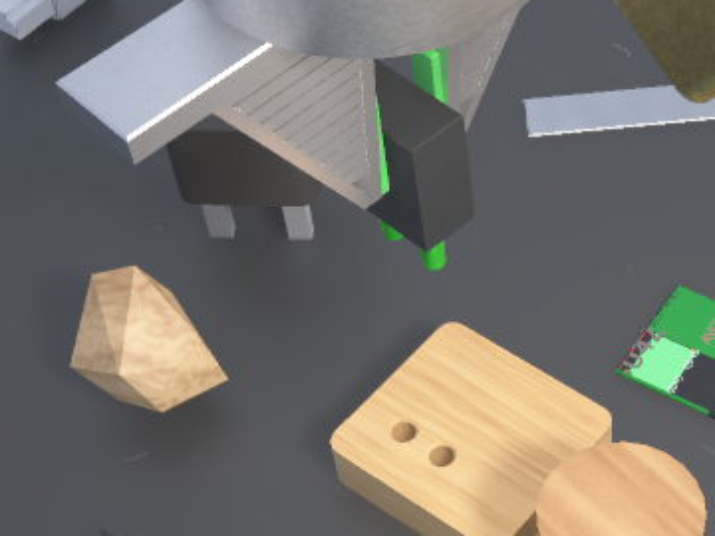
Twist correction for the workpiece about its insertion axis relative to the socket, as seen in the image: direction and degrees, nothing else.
counterclockwise 7°
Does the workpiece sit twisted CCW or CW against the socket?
It sits twisted 7° CW.
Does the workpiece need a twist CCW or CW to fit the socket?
It needs a 7° twist CCW.
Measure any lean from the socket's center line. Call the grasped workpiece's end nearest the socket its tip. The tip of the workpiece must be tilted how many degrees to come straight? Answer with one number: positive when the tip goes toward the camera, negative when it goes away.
-2°
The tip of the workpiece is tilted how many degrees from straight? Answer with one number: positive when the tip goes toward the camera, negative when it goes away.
+2°
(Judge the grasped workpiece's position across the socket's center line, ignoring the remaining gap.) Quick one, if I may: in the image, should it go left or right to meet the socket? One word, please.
left
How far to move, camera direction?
3.0 mm away from the camera.
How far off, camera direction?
3.0 mm too close to the camera.
